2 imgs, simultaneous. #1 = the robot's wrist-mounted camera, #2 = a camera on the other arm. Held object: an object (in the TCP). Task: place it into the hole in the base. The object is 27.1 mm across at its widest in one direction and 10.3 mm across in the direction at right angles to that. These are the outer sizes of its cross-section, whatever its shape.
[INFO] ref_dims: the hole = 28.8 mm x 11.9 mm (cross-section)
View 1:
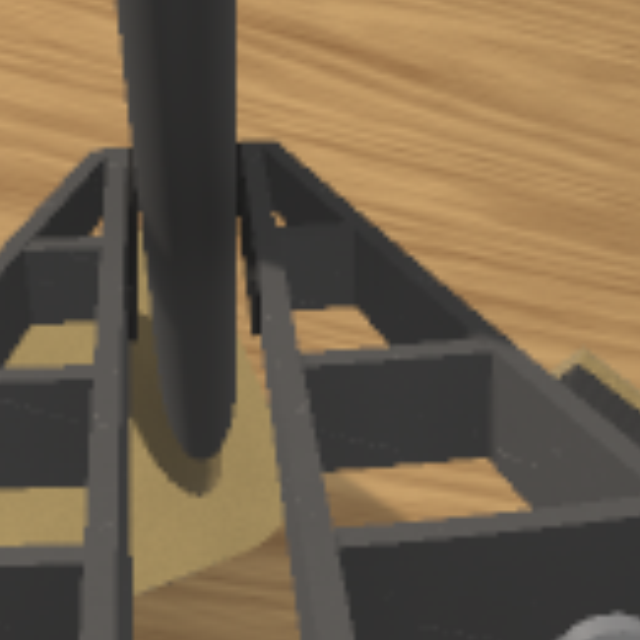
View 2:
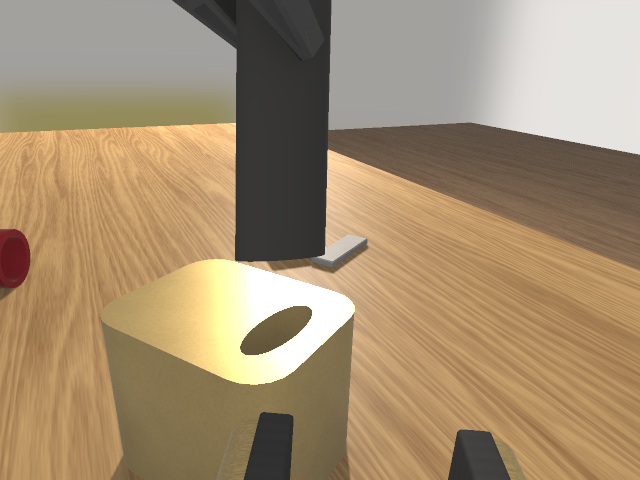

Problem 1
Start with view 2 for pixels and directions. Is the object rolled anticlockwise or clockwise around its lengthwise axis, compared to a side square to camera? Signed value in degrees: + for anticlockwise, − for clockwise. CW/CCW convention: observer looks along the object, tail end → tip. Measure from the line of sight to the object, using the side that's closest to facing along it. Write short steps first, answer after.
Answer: Across its tip, its midline runs from (237, 260) to (322, 253)
Square to the camera, that would run from (231, 256) to (333, 257)
So it's rolled about 35° anticlockwise
Answer: 35

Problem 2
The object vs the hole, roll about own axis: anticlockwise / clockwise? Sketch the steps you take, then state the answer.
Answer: Across its tip, its midline runs from (237, 260) to (322, 253)
Matched to the hole, that would run from (250, 263) to (309, 251)
So it's rolled about 20° clockwise
Answer: Clockwise

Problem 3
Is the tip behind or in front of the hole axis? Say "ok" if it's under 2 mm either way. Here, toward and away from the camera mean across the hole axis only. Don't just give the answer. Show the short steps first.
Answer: View 2: tip at (282, 256), hole at (278, 328)
View 1: tip at (197, 365), hole at (168, 404)
Let g be the gap along the axis, d the offset away from view 2's camera, and s the offset to the right in view 2
s ≈ 1.2 mm
In view 2 it looks 18.0 mm out along the axis: 0.85 g + 0.53 d = 18.0
In view 1 it looks -1.0 mm across the axis (right is positive): -0.98 d - 0.19 s = -1.0
Solving: g = 20.7 mm, d = 0.8 mm
Answer: ok

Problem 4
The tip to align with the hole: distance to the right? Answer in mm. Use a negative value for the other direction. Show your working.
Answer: Tip at (282, 256), hole at (278, 328)
Gap along the axis ≈ 20.8 mm
Pushed straight in, it lands at (283, 326)
Its miss has a component of 4.4 px to the right
Scale that way ≈ 3.68 px/mm
Offset = 4.4 / 3.68 = 1.2 mm
Answer: -1.2

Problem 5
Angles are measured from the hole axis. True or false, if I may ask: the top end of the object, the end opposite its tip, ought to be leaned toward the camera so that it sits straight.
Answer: True

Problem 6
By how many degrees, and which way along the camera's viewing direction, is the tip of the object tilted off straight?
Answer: 16° toward the camera

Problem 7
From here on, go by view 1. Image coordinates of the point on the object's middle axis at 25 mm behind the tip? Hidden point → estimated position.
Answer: (192, 288)

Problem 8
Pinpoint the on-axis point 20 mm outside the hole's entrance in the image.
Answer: (196, 376)

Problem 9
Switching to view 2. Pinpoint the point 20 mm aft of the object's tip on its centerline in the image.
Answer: (284, 178)

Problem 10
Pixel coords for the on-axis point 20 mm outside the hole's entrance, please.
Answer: (278, 260)

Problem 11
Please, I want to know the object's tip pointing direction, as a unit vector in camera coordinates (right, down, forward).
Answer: [-0.02, 0.99, 0.10]

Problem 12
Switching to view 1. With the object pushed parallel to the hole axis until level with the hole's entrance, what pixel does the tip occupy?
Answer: (168, 394)
